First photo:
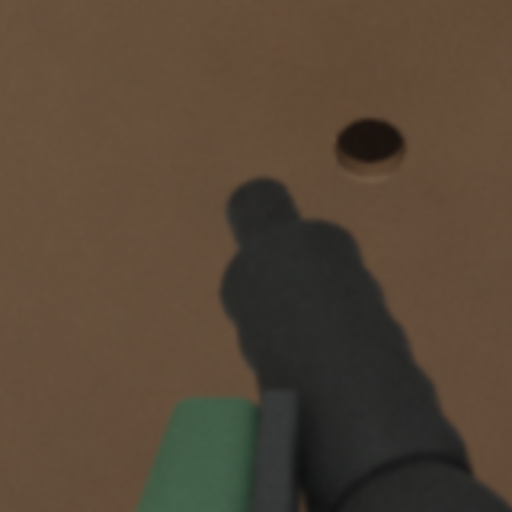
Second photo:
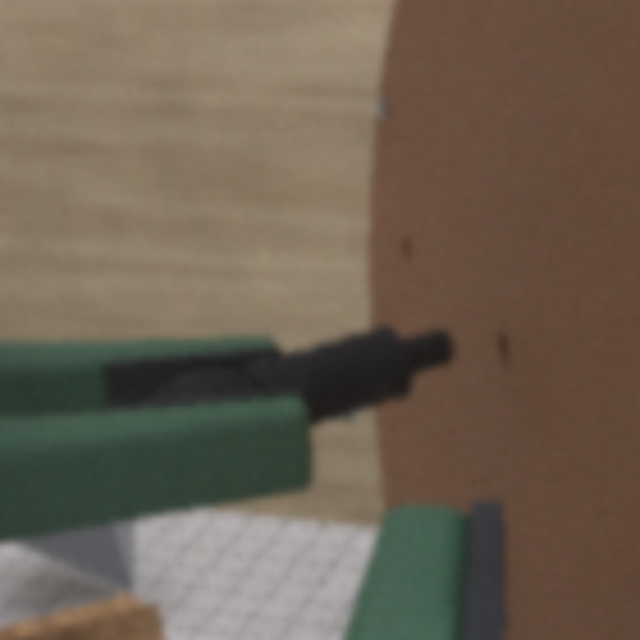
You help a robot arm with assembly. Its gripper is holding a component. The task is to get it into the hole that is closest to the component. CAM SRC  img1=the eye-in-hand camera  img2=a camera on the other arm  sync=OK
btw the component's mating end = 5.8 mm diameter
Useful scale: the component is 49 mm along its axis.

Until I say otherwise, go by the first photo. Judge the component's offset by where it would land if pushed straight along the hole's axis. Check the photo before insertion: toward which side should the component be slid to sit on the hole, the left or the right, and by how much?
The right, 9.5 mm
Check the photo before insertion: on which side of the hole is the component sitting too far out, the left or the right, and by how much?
The left, 9.5 mm
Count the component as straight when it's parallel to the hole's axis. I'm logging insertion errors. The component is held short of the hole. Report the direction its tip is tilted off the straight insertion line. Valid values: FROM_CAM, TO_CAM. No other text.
TO_CAM
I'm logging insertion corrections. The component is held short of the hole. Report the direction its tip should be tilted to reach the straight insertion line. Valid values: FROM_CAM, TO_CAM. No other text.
FROM_CAM
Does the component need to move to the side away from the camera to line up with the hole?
No
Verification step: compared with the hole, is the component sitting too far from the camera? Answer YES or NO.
YES
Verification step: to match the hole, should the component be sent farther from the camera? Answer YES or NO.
NO
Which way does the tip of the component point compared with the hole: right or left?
Left
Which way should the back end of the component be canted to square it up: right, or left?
It should be canted left.
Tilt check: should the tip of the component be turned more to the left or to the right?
right
